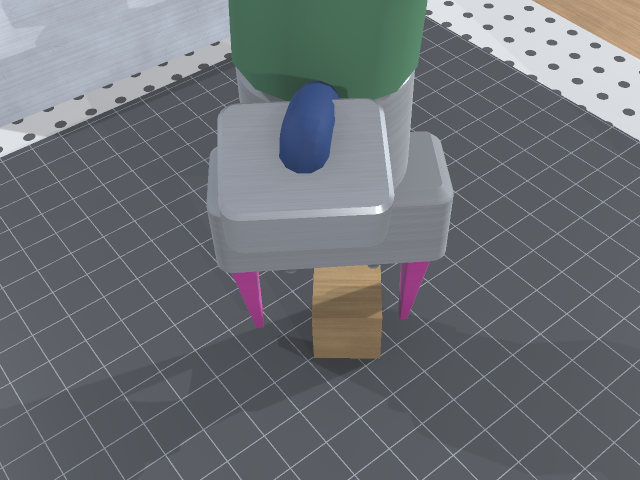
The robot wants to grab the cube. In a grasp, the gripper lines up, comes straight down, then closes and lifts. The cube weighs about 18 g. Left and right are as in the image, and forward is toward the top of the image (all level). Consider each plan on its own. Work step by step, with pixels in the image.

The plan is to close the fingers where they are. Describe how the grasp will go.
Open fingertips: [264, 323] and [398, 315]
Their height above the table: 8 mm
Way in: clear.
The fingers overlap it by 23 mm from their tips.
Width at the pads: 31 mm
Once gripped, the pads press on it head-on.
Weight: about 18 g
Center of mass: [347, 311], 2 mm horizontally from the middle of where it's gripped
The pads can hold that.
Answer: It's held firmly, and lifts cleanly.

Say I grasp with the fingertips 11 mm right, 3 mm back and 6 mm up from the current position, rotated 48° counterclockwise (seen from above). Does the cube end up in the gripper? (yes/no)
Open fingertips: [310, 361] and [393, 274]
Their height above the table: 15 mm
Way in: clear.
The fingers overlap it by 17 mm from their tips.
Width at the pads: 41 mm
Once gripped, the pads press on it about 10° from head-on.
Weight: about 18 g
Center of mass: [347, 311], 4 mm horizontally from the middle of where it's gripped
The pads can hold that.
Answer: yes

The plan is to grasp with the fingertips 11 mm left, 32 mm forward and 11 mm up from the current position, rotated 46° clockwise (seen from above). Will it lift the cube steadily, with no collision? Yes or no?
Open fingertips: [262, 223] and [356, 288]
Their height above the table: 20 mm
Way in: a finger hits the cube at [357, 278].
Answer: No
